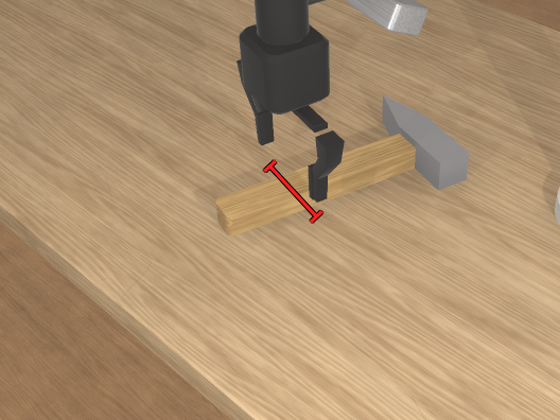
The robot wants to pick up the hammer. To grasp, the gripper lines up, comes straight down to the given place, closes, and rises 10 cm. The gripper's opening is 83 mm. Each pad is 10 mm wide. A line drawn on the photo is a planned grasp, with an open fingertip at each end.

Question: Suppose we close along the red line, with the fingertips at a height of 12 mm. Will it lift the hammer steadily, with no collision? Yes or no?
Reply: No
